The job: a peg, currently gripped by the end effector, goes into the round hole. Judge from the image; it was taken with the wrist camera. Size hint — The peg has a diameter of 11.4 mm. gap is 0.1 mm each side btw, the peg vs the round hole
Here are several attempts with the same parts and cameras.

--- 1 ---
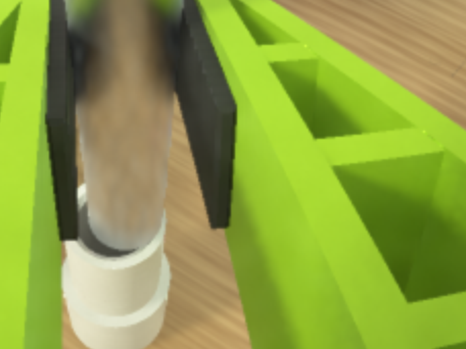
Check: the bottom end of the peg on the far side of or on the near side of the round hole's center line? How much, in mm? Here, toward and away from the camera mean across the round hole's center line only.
far side, 0.6 mm

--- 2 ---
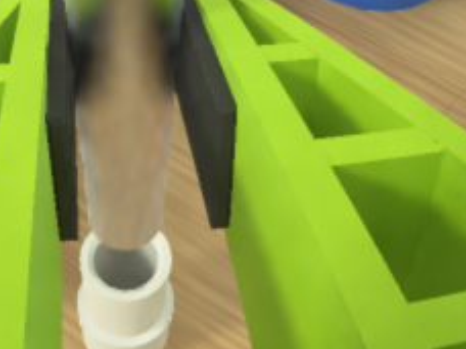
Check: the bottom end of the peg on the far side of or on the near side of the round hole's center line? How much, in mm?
0.0 mm

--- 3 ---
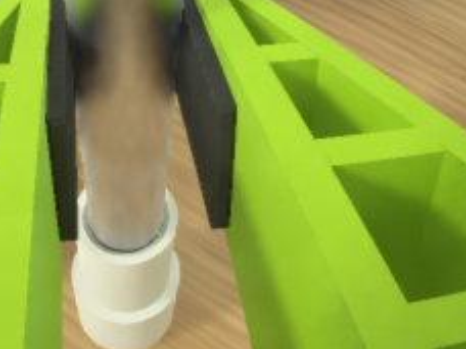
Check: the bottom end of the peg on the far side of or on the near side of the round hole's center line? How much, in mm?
0.0 mm
